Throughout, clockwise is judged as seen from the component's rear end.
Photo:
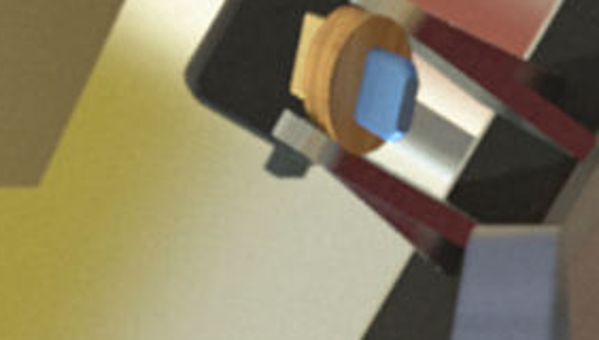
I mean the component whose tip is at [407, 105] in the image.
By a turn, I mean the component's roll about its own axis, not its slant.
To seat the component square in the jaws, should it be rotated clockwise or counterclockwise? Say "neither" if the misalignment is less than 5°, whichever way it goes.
counterclockwise

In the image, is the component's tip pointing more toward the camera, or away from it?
toward
